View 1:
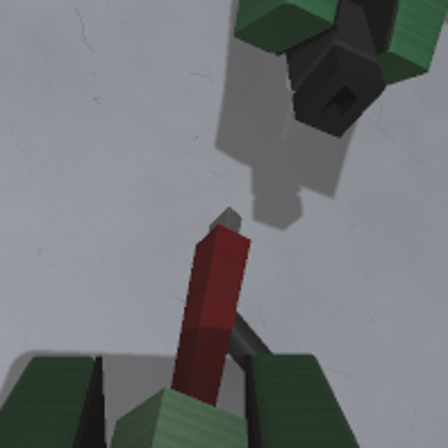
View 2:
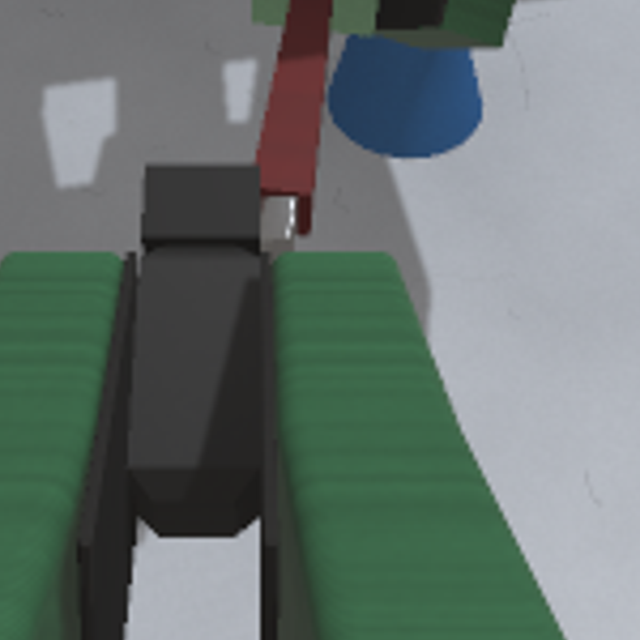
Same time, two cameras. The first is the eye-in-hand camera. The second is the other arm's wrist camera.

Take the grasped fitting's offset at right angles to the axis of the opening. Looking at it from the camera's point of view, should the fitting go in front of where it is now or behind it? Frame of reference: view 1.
front
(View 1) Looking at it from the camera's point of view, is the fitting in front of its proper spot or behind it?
behind
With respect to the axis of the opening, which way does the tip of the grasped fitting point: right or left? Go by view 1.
Right
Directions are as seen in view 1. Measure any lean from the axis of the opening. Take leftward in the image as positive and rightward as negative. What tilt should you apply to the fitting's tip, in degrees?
10°
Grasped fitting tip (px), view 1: (227, 219)
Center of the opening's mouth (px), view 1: (339, 104)
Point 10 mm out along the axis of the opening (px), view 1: (349, 149)
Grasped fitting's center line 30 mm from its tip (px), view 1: (196, 381)
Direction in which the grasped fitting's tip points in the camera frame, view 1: [0.16, -0.73, 0.67]
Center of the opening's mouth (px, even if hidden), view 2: (204, 201)
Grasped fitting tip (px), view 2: (273, 255)
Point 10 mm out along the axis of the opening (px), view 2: (206, 94)
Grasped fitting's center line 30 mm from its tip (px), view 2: (308, 26)
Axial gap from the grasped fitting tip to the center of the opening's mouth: 7 mm
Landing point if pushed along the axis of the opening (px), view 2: (274, 326)
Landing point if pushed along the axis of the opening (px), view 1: (226, 188)
